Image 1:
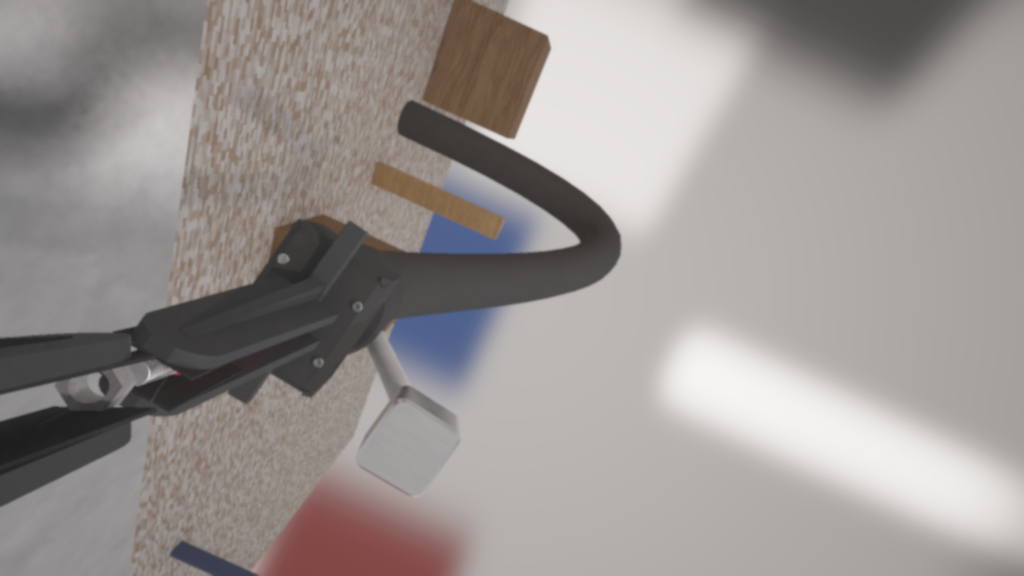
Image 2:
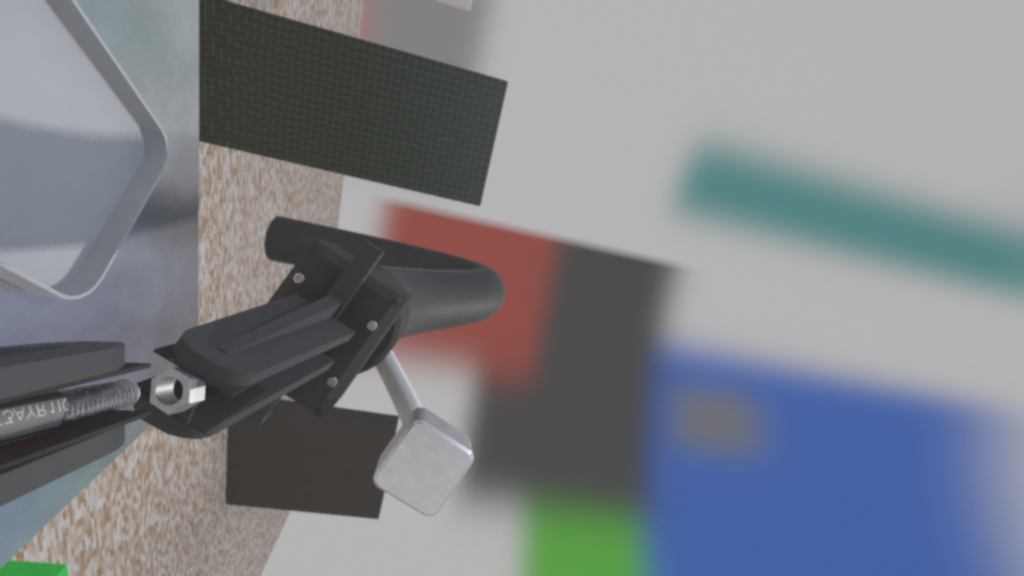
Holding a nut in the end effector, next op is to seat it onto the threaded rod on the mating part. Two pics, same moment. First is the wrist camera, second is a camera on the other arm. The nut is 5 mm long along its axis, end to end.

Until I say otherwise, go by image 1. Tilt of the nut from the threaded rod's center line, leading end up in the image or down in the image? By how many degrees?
Up, 1 deg
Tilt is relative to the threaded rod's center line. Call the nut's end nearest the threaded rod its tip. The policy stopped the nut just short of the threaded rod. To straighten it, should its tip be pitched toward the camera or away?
Its tip should be pitched toward the camera.
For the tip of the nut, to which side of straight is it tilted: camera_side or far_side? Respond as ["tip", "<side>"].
["tip", "far_side"]
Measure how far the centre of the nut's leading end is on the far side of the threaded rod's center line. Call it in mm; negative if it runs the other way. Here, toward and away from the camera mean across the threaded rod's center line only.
-1.7
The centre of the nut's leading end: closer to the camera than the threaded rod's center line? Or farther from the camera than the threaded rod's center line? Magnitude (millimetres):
Closer, 1.7 mm
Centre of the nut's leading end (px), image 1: [106, 379]
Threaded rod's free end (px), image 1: [135, 373]
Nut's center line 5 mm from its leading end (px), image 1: [89, 385]
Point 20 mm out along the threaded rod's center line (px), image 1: [61, 396]
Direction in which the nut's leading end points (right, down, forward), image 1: [-0.23, -0.03, 0.97]
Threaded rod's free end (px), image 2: [126, 392]
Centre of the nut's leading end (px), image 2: [169, 391]
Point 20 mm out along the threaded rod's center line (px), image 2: [194, 378]
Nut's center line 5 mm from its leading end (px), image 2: [186, 388]
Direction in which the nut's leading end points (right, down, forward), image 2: [-0.03, -0.09, -1.00]
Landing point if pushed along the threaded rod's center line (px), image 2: [129, 400]
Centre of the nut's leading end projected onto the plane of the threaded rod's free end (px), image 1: [142, 368]
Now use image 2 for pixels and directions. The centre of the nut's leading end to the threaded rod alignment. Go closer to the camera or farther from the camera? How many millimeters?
Farther, 0.2 mm
